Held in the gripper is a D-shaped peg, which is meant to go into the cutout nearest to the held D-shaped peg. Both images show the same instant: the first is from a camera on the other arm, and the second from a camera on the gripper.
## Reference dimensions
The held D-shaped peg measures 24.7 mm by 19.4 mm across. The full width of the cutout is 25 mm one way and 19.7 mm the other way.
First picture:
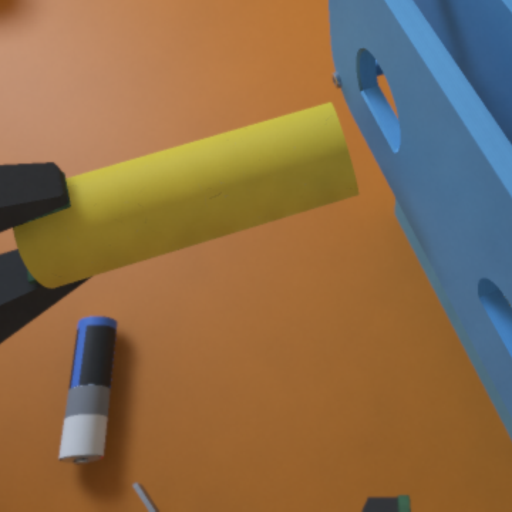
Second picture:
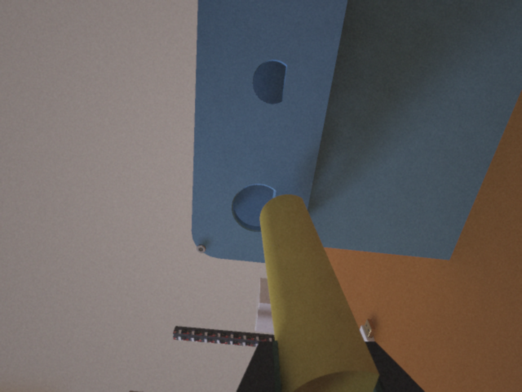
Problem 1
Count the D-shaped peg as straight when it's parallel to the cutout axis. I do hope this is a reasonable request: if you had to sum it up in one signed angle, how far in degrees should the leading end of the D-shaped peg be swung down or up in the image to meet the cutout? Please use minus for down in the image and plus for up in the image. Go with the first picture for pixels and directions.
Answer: +2°
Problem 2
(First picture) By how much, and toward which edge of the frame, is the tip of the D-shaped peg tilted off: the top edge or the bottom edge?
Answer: 2° toward the bottom edge
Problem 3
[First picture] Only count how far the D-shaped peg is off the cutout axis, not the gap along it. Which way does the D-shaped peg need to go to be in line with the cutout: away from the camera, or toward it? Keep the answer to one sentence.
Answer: It needs to go toward the camera.
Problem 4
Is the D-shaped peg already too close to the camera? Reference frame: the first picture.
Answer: No
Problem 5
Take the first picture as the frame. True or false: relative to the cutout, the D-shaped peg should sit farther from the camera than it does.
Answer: False
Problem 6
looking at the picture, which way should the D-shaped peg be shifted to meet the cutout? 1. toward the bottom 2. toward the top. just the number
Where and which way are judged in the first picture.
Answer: 2
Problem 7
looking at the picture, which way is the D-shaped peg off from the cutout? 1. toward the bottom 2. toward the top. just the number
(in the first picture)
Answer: 1
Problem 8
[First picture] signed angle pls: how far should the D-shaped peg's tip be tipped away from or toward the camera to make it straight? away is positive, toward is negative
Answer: +8°
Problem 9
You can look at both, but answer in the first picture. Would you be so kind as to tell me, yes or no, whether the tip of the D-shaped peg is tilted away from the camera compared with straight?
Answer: No
